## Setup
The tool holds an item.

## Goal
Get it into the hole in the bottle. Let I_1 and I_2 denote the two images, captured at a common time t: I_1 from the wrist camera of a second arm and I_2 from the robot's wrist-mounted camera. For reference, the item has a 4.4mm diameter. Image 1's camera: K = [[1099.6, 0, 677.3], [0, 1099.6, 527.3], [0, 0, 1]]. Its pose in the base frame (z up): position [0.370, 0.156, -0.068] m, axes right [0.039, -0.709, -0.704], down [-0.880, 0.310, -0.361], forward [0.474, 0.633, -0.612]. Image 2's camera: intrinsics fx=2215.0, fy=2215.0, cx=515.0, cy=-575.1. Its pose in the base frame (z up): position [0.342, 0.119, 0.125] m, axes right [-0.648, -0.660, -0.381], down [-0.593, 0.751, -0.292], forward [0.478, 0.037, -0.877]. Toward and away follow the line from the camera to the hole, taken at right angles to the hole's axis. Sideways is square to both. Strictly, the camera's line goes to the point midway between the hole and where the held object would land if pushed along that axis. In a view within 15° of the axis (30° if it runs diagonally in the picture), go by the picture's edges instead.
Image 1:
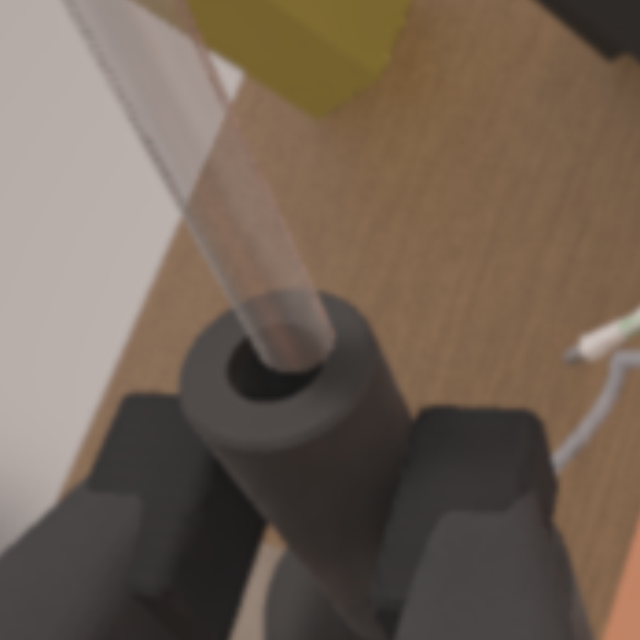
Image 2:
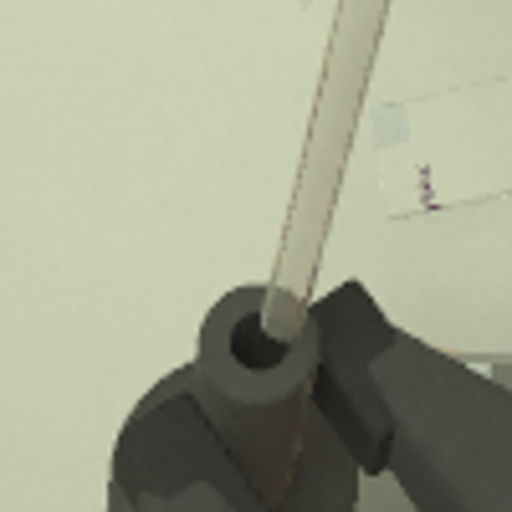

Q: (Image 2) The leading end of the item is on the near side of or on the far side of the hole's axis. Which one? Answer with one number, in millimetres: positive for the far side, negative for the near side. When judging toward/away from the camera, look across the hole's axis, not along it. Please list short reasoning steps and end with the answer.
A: Image 2: tip at (282, 319), hole at (260, 340)
Image 1: tip at (296, 341), hole at (275, 362)
Let g be the gap along the axis, d the offset away from image 2's camera, and s the offset to the right in image 2
s ≈ 1.8 mm
In image 2 it looks 2.3 mm out along the axis: 0.41 g + 0.91 d - 0.01 s = 2.3
In image 1 it looks 0.5 mm out along the axis: 0.68 g + 0.09 d - 0.73 s = 0.5
Solving: g = 2.5 mm, d = 1.4 mm
Answer: 1.4
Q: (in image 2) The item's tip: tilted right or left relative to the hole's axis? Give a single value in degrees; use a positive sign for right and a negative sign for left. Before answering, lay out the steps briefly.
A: Tip at (282, 319)
50 mm back along its center line: (352, 46)
If it were straight, that would be at (333, 58)
The difference has a component of 17.0 px right
At about 11.68 px/mm, that's 17.0 / 11.68 = 1.5 mm
Its tail end leans asin(1.5 / 50) = 2° that way, so its tip points left
Answer: -2
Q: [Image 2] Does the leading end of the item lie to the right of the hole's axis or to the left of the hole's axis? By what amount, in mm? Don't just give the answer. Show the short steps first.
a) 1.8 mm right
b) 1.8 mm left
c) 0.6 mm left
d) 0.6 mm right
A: Tip at (282, 319), hole at (260, 340)
Gap along the axis ≈ 2.5 mm
Pushed straight in, it lands at (280, 330)
Its miss has a component of 18.2 px right
Scale that way ≈ 9.89 px/mm
Offset = 18.2 / 9.89 = 1.8 mm
Answer: a
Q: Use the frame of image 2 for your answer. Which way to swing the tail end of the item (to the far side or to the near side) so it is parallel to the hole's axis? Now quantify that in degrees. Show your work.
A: If it were straight, the item would be seen about 25° from end-on
It's seen about 27° from end-on
Its tail end leans 27 - 25 = 2° to the far side, so its tip points to the near side
Answer: Near side, 2°
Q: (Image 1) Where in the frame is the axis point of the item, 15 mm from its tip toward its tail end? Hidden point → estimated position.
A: (197, 144)
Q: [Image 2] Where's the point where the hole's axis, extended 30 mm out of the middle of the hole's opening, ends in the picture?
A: (286, 197)
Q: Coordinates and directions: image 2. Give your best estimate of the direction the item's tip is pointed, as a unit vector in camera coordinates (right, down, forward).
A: [-0.19, 0.73, 0.65]
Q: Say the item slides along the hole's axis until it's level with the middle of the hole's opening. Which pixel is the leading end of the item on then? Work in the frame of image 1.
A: (310, 367)
